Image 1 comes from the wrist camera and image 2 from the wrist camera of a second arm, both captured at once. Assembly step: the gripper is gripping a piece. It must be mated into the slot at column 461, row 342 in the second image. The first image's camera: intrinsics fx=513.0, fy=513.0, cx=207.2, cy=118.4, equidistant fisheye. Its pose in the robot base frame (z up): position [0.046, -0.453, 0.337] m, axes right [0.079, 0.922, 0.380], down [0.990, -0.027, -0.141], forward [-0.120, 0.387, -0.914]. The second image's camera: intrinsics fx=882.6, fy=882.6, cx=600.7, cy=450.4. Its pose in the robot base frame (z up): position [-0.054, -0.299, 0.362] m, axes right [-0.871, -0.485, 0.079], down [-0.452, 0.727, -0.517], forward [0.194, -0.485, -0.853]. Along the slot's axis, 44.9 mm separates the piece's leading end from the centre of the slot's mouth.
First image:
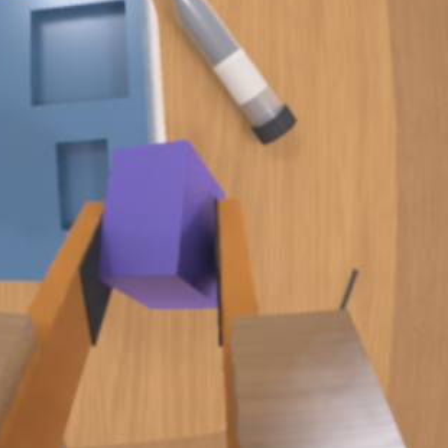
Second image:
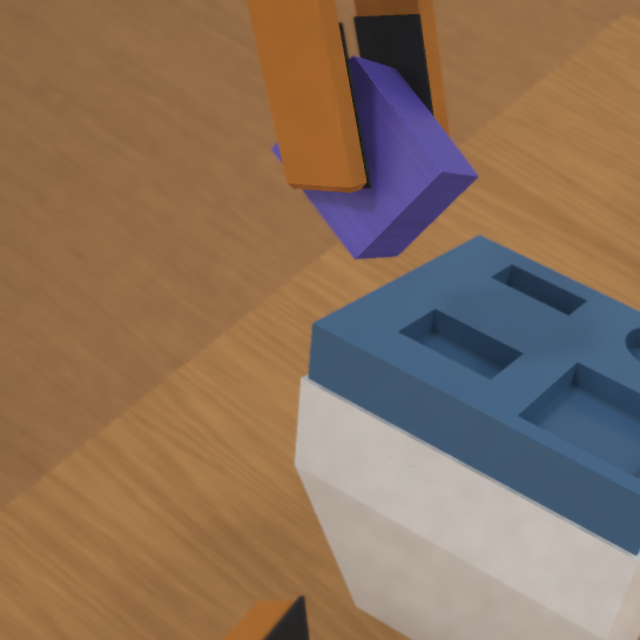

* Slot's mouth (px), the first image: (83, 185)
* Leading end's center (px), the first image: (189, 251)
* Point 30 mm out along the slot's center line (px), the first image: (58, 185)
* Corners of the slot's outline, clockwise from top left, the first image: (55, 142), (107, 138), (113, 228), (61, 230)
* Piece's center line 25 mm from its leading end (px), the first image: (148, 213)
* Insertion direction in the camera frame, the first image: [0.01, 0.12, 0.99]
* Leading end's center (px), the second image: (336, 205)
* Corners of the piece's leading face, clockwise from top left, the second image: (270, 149), (319, 155), (396, 257), (354, 259)
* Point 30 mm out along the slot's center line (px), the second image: (480, 250)
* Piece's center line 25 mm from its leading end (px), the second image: (407, 130)
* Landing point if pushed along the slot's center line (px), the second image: (322, 365)
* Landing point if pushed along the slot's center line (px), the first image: (195, 233)
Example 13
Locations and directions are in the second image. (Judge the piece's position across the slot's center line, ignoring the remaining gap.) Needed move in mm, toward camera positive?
-22.1 mm
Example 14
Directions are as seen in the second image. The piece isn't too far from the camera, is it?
No, it isn't.
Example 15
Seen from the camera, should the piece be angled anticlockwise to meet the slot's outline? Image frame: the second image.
Yes
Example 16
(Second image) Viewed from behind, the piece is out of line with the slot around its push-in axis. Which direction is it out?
Clockwise
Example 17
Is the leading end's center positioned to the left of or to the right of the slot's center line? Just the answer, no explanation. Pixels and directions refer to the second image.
Left
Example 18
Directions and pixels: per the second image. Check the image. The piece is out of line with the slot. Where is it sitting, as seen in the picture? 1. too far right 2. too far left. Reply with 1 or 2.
2
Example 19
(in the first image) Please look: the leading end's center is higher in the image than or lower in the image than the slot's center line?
Lower
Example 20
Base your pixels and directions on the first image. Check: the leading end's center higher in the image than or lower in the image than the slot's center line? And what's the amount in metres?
Lower, 0.0161 m
